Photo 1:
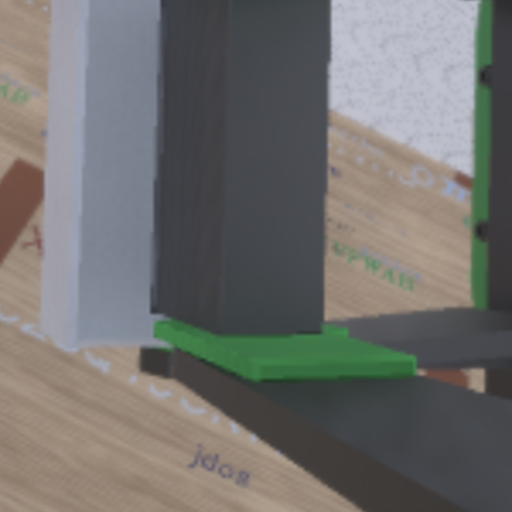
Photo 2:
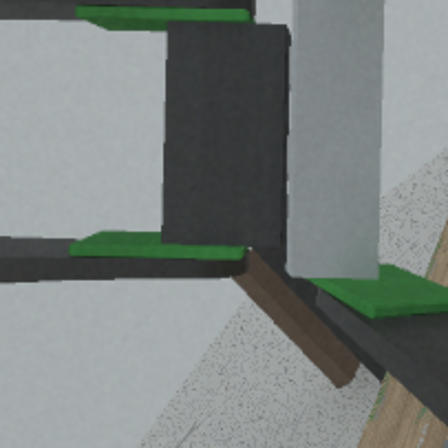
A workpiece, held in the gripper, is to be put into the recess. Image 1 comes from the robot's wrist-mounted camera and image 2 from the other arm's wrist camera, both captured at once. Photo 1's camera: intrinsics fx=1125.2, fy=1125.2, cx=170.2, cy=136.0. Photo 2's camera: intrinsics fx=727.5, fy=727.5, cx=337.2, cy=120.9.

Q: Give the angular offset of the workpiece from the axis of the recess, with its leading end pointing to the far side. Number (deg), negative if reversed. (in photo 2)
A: 0
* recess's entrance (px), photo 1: [203, 156]
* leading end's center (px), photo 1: [206, 156]
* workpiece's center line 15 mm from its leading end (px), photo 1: [249, 155]
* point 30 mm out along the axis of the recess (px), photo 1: [297, 154]
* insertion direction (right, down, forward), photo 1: [-0.34, 0.03, 0.94]
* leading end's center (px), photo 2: [286, 134]
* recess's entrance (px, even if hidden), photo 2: [292, 135]
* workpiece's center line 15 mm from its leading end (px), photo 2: [212, 133]
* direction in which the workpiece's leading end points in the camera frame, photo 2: [1.00, 0.02, 0.01]
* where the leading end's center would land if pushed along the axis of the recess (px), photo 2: [292, 135]
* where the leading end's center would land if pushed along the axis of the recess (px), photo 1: [203, 156]
